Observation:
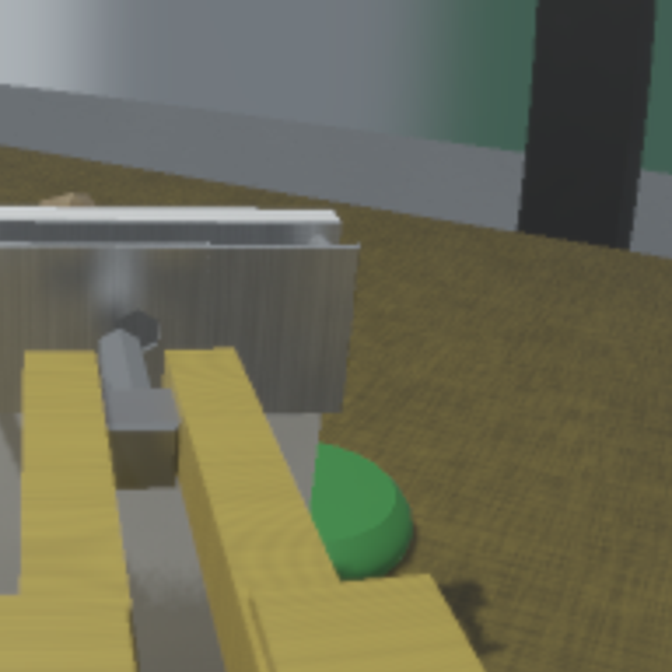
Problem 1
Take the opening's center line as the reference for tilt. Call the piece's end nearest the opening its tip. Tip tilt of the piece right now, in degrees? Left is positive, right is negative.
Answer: +3°
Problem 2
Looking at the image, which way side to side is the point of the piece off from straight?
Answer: Left
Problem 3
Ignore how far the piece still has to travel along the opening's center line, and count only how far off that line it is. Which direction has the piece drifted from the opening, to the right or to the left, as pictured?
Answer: It has drifted to the left.
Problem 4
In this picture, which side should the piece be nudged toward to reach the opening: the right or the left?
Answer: It should be nudged toward the right.
